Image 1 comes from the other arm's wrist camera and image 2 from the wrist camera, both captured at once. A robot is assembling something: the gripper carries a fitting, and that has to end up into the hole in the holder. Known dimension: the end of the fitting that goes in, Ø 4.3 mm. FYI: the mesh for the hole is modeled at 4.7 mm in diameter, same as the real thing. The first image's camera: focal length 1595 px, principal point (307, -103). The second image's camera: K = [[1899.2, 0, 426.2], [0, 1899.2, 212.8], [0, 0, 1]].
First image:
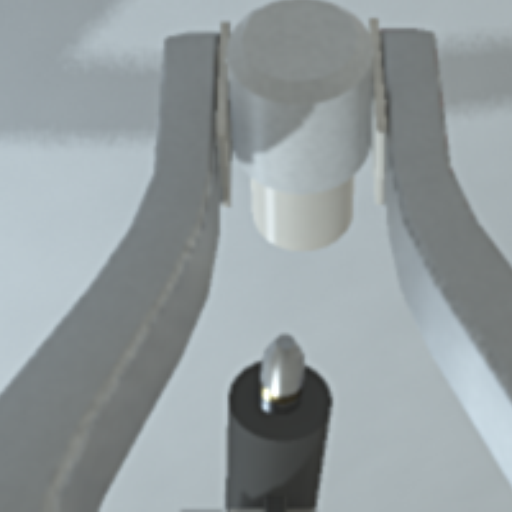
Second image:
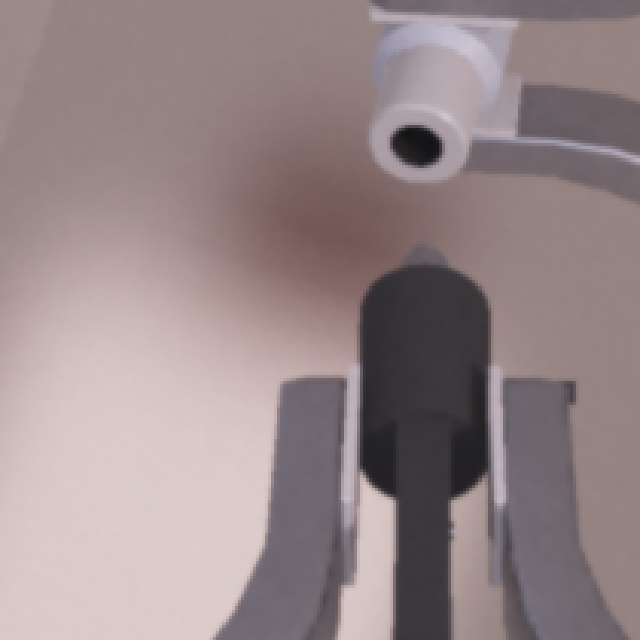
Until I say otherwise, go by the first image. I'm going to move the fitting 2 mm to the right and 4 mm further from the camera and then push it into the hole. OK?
No. Tilt the fitting's tail end 5° to the right and 9° further from the camera, pivoting on its leading end. Then make that move, and push it straight in.
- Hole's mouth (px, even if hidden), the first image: (303, 212)
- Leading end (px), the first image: (285, 341)
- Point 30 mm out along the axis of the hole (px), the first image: (306, 385)
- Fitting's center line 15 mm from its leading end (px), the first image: (276, 441)
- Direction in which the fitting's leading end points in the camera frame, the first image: [0.07, -0.85, -0.52]
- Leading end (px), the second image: (425, 251)
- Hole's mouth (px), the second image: (416, 146)
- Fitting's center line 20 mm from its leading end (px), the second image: (423, 412)
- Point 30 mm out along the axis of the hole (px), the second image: (353, 380)
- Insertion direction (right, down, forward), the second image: [0.17, -0.66, 0.73]
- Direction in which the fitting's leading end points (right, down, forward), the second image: [0.00, -0.61, 0.80]
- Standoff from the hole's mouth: 16 mm
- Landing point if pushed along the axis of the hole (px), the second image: (454, 132)
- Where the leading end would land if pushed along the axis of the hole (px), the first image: (282, 243)
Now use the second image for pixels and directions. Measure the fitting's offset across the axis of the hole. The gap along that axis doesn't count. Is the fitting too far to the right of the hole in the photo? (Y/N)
Y
